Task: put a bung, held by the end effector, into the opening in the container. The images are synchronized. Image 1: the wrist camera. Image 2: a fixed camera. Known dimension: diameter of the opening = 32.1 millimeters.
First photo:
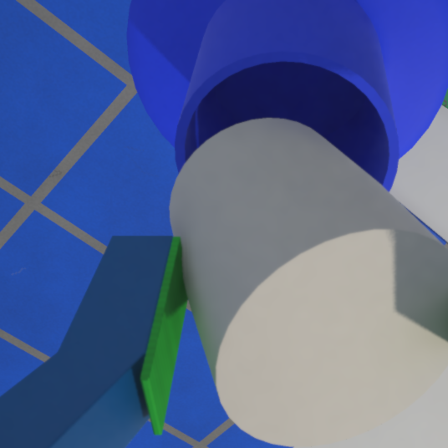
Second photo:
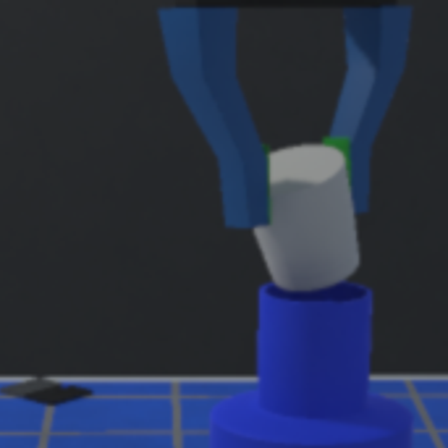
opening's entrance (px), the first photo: (287, 157)
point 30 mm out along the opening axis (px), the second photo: (318, 197)
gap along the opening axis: 6 mm

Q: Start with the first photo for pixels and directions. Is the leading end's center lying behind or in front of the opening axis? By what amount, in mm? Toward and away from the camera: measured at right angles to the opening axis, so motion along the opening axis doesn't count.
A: 4 mm behind
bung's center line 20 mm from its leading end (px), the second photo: (302, 213)
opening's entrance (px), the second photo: (315, 291)
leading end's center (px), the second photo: (316, 268)
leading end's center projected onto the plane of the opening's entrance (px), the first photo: (260, 180)
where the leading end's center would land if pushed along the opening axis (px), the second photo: (315, 287)
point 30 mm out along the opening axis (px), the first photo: (282, 274)
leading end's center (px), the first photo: (258, 200)

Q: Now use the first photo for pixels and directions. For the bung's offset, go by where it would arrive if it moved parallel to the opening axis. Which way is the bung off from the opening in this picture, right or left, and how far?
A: Left, 4 mm
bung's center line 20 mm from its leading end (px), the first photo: (304, 274)
